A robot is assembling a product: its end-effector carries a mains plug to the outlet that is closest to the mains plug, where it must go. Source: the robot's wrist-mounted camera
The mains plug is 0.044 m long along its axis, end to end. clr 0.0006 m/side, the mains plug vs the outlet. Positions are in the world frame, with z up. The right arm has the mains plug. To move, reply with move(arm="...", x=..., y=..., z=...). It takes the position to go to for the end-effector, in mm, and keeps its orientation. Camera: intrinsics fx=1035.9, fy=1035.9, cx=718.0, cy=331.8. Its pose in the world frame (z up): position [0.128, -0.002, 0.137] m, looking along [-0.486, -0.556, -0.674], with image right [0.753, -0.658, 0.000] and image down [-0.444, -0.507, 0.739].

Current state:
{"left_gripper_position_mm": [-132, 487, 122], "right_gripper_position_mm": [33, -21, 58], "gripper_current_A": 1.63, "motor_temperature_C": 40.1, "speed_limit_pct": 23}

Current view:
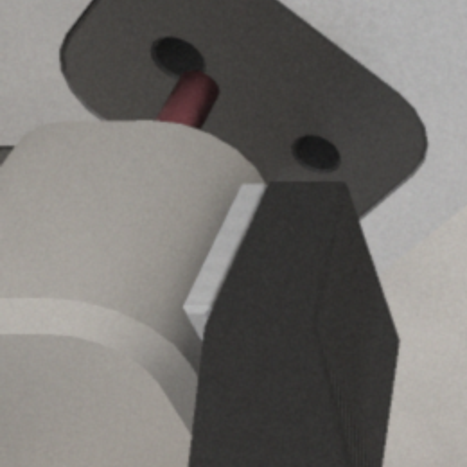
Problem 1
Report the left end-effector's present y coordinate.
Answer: 487 mm

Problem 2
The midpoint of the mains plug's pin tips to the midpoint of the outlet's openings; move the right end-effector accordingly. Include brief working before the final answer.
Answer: Now at [33, -21, 58]
Move by [2, 0, -7]
x: 33 + 2 = 35
y: -21 + 0 = -21
z: 58 - 7 = 51
Answer: move(arm="right", x=35, y=-21, z=51)

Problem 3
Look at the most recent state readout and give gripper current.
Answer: 1.63 A
